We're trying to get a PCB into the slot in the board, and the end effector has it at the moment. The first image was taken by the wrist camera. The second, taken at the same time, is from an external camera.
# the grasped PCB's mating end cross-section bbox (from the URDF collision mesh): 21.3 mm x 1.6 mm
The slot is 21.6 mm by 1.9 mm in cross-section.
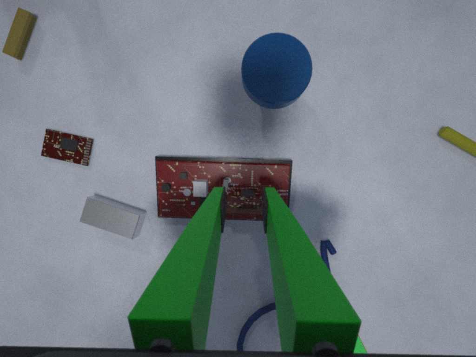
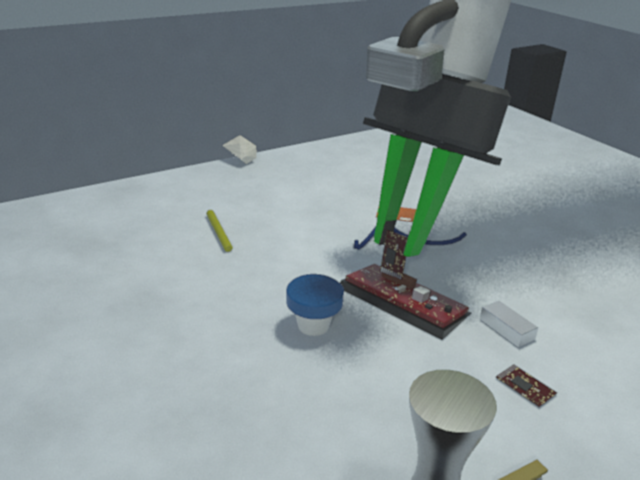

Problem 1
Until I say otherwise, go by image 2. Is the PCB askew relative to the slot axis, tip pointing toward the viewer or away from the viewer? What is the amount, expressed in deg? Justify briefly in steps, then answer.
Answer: If it were straight, the PCB would be seen about 66° from end-on
It's seen about 67° from end-on
Its back end leans 67 - 66 = 1° away from the viewer, so its tip points toward the viewer
So: 1 deg toward

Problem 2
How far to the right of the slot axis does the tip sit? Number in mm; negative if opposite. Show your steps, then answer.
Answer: Tip at [390, 275], slot at [399, 273]
Gap along the axis ≈ 2.3 mm
Pushed straight in, it lands at [390, 277]
Its miss has a component of 8.5 px to the left
Scale that way ≈ 1.2 px/mm
Offset = 8.5 / 1.2 = 7.1 mm
So: -7.1

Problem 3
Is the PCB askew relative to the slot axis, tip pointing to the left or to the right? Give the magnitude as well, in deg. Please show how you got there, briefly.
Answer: Tip at [390, 275]
30 mm back along its center line: [396, 241]
If it were straight, that would be at [398, 242]
The difference has a component of 1.2 px to the left
At about 1.24 px/mm, that's 1.2 / 1.24 = 1.0 mm
Its back end leans asin(1.0 / 30) = 2° that way, so its tip points to the right
So: 2 deg right

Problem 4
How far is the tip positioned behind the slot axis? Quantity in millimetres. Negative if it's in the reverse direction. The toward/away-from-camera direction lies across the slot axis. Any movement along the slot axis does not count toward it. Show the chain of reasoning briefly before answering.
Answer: Image 2: tip at [390, 275], slot at [399, 273]
Image 1: tip at [242, 188], slot at [241, 206]
Let g be the gap along the axis, d the offset away from image 2's camera, and s the offset to the right in image 2
s ≈ -7.1 mm
In image 2 it looks -2.9 mm out along the axis: 0.91 g + 0.4 d = -2.9
In image 1 it looks -12.6 mm out along the axis: 0.32 g + 0.83 d + 0.45 s = -12.6
Solving: g = 2.2 mm, d = -12.2 mm
So: -12.2

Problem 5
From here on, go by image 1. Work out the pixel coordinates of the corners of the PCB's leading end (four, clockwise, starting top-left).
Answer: [226, 187], [257, 187], [257, 189], [227, 189]

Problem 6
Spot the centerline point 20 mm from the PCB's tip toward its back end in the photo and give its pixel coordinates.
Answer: [243, 196]

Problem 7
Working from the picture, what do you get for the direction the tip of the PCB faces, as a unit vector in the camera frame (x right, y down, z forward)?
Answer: [-0.02, -0.21, 0.98]

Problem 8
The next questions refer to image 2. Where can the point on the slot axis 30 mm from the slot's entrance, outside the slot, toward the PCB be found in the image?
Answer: [407, 241]

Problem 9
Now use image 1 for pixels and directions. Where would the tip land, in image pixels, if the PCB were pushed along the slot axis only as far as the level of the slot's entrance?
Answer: [242, 187]
